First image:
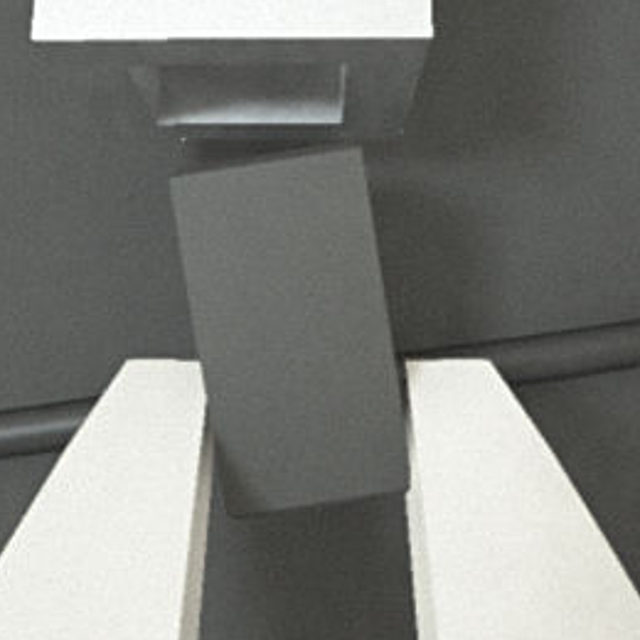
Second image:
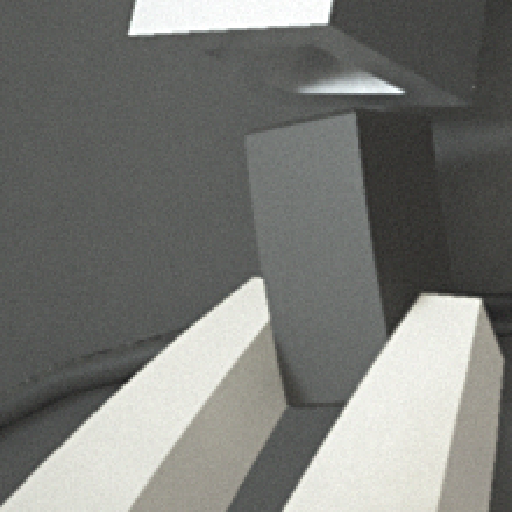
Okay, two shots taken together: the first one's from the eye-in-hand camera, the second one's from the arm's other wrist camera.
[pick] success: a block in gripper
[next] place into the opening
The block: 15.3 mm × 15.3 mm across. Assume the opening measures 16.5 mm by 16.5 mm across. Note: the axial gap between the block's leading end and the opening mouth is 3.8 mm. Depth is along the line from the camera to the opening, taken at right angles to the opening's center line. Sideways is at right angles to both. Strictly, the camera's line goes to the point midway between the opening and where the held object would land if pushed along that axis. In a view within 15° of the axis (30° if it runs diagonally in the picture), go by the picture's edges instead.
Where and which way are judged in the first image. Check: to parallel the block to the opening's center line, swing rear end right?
no

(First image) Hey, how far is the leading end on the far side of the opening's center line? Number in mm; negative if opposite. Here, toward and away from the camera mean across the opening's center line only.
5.5

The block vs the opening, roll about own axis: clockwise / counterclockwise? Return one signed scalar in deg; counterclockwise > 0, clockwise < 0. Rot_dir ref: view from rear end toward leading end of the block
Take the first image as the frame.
0

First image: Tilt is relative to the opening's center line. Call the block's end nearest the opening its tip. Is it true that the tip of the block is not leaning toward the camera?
No
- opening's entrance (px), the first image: (242, 96)
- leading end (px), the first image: (265, 158)
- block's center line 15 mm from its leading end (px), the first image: (293, 329)
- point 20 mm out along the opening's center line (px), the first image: (239, 342)
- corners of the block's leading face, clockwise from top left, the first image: (176, 168), (350, 141), (342, 148), (193, 172)
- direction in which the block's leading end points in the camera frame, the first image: [-0.16, -0.99, 0.05]
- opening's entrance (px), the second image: (302, 71)
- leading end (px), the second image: (338, 121)
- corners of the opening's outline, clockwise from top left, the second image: (199, 50), (315, 45), (403, 92), (291, 93)
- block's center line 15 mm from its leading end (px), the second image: (356, 261)
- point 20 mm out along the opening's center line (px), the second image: (278, 265)
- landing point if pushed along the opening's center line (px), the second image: (343, 86)
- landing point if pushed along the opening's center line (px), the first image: (266, 115)

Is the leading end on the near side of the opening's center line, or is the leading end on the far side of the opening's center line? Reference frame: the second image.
far side

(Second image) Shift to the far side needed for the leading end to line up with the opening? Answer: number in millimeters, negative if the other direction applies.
-3.3
